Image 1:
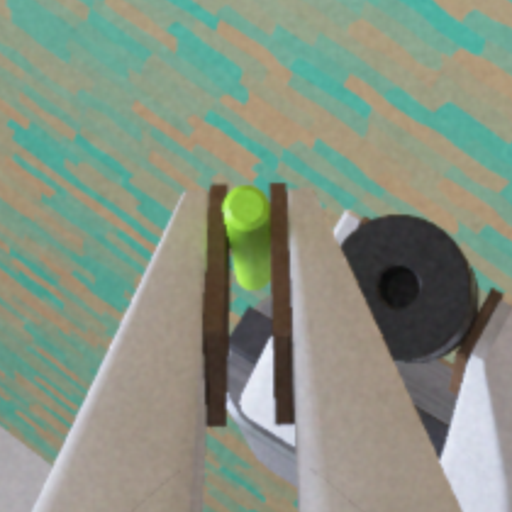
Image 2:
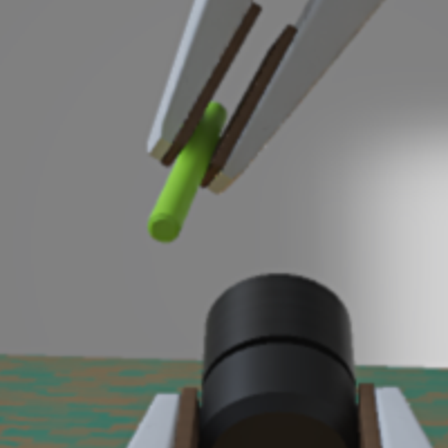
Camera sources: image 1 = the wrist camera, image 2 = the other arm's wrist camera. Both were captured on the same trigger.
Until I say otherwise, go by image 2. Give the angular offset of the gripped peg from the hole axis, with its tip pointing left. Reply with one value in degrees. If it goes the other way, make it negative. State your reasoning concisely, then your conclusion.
Tip at (162, 230)
30 mm back along its center line: (200, 144)
If it were straight, that would be at (175, 117)
The difference has a component of 26.0 px right
At about 6.4 px/mm, that's 26.0 / 6.4 = 4.1 mm
Its back end leans asin(4.1 / 30) = 8° that way, so its tip points left
Answer: 8
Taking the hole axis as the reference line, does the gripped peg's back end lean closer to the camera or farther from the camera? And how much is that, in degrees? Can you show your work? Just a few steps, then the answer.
Tip at (162, 230)
30 mm back along its center line: (200, 144)
If it were straight, that would be at (175, 117)
The difference has a component of 23.5 px farther from the camera
At about 5.46 px/mm, that's 23.5 / 5.46 = 4.3 mm
Its back end leans asin(4.3 / 30) = 8° that way, so its tip points closer to the camera
Answer: farther, 8°
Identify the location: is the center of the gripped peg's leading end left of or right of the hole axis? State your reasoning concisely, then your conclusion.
Tip at (162, 230), hole at (278, 329)
Gap along the axis ≈ 12.3 mm
Pushed straight in, it lands at (156, 286)
Its miss has a component of 124.0 px left
Scale that way ≈ 7.65 px/mm
Offset = 124.0 / 7.65 = 16.2 mm
Answer: left
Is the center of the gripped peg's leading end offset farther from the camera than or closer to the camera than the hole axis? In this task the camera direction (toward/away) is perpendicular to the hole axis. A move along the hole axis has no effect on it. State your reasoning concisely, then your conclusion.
Tip at (162, 230), hole at (278, 329)
Gap along the axis ≈ 12.3 mm
Pushed straight in, it lands at (156, 286)
Its miss has a component of 37.0 px closer to the camera
Scale that way ≈ 5.91 px/mm
Offset = 37.0 / 5.91 = 6.3 mm
Answer: closer
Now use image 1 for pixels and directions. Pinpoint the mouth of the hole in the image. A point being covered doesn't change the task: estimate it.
(398, 286)
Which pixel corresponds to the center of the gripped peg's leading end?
(253, 273)
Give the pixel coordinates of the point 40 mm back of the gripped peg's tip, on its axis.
(246, 212)
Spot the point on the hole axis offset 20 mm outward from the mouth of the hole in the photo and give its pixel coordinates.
(381, 275)
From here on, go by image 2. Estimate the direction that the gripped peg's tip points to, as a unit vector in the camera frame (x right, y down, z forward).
[-0.11, 0.46, -0.88]
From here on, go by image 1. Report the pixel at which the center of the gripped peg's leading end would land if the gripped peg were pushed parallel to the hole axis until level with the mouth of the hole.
(271, 280)
